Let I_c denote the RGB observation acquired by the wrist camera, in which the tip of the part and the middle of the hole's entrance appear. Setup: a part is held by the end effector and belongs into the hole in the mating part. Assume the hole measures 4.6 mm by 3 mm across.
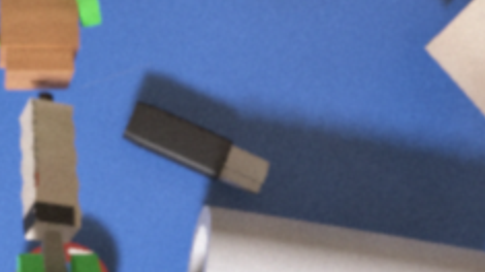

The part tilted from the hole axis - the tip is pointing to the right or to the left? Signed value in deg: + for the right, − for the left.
-1.1

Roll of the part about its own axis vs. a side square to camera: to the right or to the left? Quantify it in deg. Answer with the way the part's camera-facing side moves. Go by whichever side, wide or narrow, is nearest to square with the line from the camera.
Can't tell exactly from this view: probably between 11.0° right and 71.0° right. I'd look again from closer, or from another side.

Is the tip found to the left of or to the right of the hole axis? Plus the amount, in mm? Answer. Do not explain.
2 mm right

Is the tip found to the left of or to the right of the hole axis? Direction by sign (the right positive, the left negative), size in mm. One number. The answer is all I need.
2

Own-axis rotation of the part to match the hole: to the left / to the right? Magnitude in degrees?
Unclear from this view: somewhere between 51.0° left and 8.0° right. I'd look again from closer, or from another side.

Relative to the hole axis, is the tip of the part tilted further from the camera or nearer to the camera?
Further
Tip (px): (45, 94)
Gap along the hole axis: 4 mm
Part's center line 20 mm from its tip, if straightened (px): (47, 170)
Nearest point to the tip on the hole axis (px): (38, 94)
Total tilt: 23.2°
